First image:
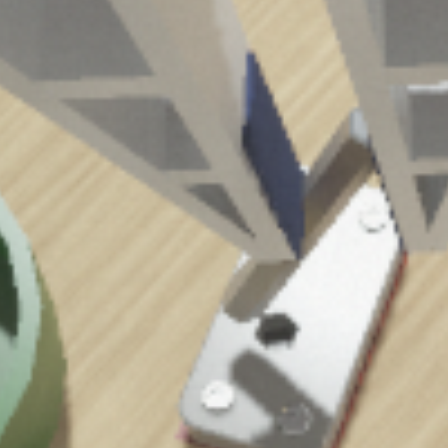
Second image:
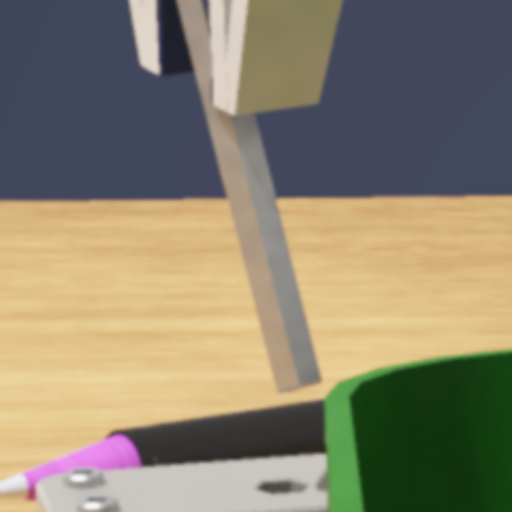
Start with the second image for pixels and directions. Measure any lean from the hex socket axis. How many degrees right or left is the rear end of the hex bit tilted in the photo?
13° left.
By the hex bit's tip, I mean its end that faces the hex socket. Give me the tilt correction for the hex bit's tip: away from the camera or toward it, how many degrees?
Away from the camera, 15°
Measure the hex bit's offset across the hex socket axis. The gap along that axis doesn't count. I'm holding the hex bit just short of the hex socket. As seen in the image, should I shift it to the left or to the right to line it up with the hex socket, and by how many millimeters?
To the left, 2.4 mm
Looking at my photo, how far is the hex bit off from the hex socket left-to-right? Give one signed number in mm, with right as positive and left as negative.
+2.4 mm
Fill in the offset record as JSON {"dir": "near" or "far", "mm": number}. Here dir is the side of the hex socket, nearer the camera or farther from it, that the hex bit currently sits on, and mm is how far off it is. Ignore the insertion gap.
{"dir": "near", "mm": 3.4}
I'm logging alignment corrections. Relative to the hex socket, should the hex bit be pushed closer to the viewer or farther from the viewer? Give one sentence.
It should be pushed farther from the viewer.
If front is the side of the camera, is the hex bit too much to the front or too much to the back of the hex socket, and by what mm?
Too much to the front, 3.4 mm.
